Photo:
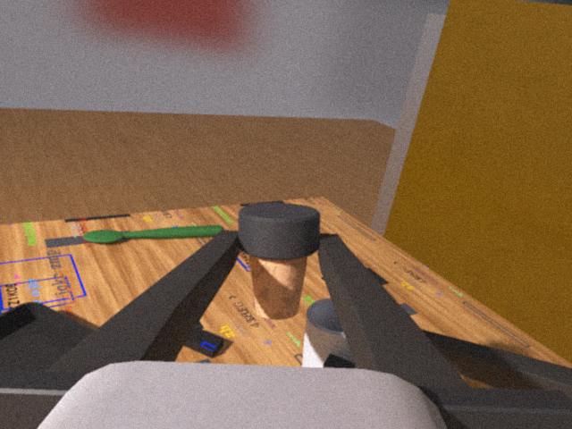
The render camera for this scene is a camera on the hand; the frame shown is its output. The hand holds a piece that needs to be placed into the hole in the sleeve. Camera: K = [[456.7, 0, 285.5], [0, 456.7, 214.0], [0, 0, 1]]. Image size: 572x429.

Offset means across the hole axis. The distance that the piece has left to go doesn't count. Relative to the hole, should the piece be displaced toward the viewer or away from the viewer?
Away from the viewer
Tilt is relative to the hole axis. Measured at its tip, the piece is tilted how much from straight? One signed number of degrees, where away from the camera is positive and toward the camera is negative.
-9°
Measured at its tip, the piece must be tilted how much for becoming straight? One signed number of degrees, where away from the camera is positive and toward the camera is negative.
+9°
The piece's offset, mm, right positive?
-27 mm
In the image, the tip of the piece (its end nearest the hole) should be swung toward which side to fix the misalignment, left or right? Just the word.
left
